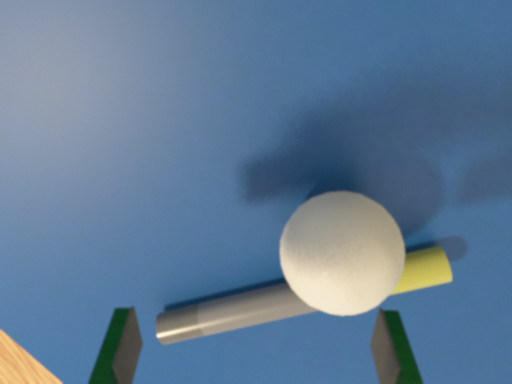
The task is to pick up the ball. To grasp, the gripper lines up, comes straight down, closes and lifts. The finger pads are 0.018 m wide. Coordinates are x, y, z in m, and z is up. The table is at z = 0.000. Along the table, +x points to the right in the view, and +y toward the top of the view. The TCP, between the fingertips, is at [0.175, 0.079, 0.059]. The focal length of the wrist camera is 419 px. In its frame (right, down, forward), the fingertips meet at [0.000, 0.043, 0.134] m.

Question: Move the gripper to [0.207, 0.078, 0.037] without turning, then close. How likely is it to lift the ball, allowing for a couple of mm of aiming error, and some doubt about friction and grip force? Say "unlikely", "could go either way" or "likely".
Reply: could go either way

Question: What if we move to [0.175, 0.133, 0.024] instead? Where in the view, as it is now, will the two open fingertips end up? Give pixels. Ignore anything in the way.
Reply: [139, 123] and [375, 124]
